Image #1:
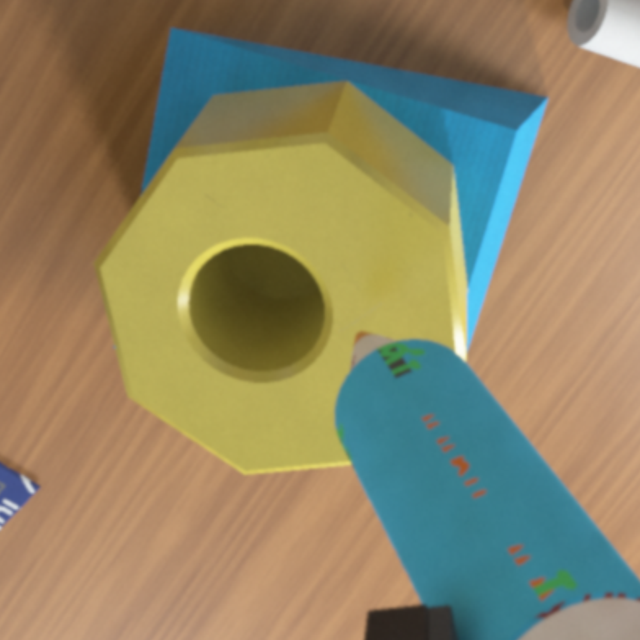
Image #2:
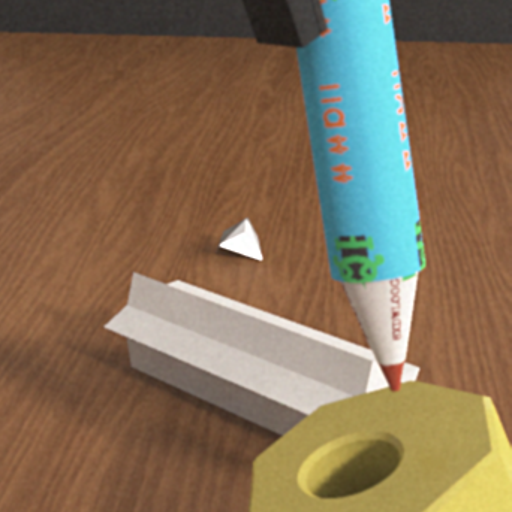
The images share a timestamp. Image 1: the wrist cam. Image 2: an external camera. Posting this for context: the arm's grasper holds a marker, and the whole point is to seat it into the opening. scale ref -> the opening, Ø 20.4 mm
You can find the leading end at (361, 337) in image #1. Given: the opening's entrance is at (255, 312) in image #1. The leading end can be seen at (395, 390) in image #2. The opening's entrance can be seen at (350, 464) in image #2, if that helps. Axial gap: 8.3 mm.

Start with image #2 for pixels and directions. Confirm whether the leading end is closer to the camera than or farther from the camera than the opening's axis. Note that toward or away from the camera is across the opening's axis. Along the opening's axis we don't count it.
farther
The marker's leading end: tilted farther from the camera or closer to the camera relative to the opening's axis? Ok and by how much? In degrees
10.0 degrees closer
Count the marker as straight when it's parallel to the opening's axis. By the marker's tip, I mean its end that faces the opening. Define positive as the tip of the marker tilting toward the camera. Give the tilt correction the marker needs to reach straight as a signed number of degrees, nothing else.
-10.0
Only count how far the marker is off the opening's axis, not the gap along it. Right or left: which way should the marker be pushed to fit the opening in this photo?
It should be pushed to the left.
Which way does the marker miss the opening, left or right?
right
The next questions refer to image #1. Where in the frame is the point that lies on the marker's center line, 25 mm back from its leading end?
(405, 405)
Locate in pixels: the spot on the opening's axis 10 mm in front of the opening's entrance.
(245, 339)
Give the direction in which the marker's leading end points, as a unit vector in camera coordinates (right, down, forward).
[-0.30, -0.43, 0.85]
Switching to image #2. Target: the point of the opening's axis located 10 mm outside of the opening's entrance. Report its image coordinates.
(332, 425)
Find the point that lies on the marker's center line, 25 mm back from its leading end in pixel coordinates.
(378, 275)
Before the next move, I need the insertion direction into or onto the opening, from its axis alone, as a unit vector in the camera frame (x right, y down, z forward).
[0.44, 0.85, 0.30]
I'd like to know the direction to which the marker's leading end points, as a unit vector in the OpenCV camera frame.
[0.19, 0.96, 0.18]
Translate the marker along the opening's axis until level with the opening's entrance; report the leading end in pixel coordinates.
(409, 421)
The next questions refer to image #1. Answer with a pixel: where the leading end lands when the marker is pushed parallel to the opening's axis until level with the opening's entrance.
(365, 314)
